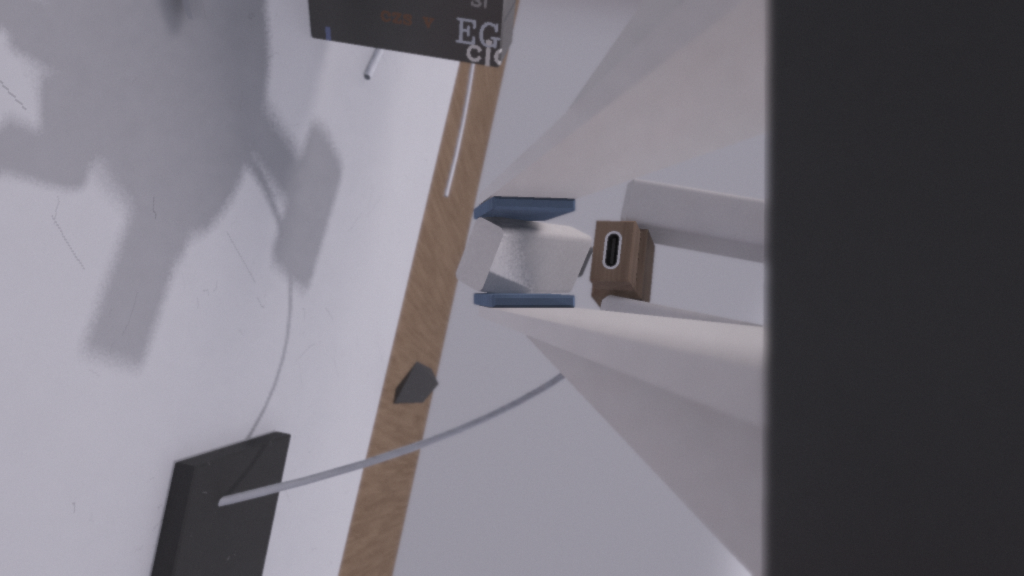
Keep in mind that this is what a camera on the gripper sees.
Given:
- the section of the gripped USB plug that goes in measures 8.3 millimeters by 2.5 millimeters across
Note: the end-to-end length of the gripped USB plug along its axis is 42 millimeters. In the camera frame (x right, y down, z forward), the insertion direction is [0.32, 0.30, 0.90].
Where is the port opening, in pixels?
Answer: (612, 250)

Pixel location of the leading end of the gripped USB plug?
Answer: (584, 260)

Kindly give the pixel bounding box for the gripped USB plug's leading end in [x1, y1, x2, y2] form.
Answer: [574, 244, 593, 277]

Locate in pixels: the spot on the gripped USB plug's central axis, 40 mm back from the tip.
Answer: (484, 254)

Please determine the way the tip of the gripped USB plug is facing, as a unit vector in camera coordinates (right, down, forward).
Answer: [0.55, 0.00, 0.84]

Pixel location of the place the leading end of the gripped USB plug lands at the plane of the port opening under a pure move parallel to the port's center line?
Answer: (594, 276)

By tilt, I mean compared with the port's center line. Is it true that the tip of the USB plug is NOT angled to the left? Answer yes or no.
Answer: yes

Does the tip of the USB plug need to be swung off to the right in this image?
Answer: No.

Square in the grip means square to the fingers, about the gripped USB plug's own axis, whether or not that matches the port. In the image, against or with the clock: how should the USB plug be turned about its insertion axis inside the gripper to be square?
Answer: against the clock

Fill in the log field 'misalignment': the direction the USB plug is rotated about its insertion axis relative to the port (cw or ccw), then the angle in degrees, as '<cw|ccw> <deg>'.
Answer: cw 25

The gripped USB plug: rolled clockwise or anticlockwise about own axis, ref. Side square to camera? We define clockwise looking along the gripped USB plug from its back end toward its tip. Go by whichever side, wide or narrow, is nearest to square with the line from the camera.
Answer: Clockwise

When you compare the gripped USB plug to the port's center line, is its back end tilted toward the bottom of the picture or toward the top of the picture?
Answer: Down

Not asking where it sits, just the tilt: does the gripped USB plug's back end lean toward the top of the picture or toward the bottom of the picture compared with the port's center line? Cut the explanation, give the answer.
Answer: Down

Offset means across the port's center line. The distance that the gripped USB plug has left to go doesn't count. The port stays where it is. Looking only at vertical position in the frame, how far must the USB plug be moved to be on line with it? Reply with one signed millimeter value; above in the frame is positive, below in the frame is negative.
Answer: +6.4 mm

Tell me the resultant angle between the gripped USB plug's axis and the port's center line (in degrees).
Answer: 22°
